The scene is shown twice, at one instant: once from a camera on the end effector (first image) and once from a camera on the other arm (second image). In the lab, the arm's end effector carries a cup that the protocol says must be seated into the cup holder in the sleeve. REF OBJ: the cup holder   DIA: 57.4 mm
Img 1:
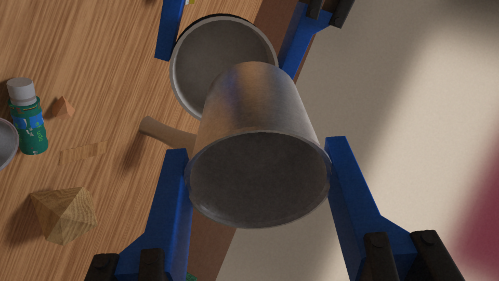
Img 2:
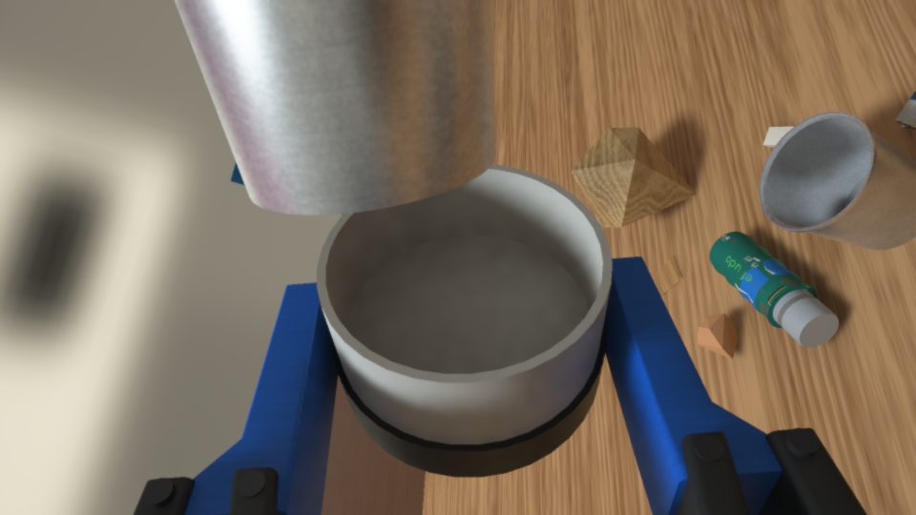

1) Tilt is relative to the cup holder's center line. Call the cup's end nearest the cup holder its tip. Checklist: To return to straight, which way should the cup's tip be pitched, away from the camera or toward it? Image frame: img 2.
The tip should be pitched 22.4° away from the camera.
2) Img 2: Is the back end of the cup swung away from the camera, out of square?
Yes
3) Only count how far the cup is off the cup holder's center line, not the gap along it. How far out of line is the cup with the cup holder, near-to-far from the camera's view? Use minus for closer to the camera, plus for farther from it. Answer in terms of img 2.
+8.2 mm
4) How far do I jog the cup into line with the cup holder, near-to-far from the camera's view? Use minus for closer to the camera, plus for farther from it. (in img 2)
-8.2 mm
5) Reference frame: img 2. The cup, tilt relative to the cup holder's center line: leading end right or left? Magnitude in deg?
right, 0.9 degrees
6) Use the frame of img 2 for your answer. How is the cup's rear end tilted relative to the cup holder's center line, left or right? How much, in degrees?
left, 0.9 degrees
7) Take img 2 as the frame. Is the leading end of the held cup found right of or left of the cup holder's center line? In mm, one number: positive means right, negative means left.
-15.1
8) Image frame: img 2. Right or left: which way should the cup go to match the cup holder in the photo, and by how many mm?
Right, 15.1 mm
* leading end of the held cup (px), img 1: (252, 102)
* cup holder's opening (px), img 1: (225, 74)
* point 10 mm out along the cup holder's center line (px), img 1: (226, 77)
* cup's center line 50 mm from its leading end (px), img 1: (257, 174)
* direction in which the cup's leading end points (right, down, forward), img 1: [-0.04, -0.67, 0.74]
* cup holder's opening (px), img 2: (462, 255)
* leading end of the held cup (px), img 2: (374, 168)
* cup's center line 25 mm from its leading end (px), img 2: (348, 33)
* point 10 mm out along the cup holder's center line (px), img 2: (459, 221)
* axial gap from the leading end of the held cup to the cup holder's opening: 19.3 mm
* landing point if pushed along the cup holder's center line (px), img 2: (388, 238)
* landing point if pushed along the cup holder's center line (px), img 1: (248, 94)
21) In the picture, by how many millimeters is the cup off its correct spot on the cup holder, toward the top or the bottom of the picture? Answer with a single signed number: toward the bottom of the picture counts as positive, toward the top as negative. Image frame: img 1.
+11.4 mm
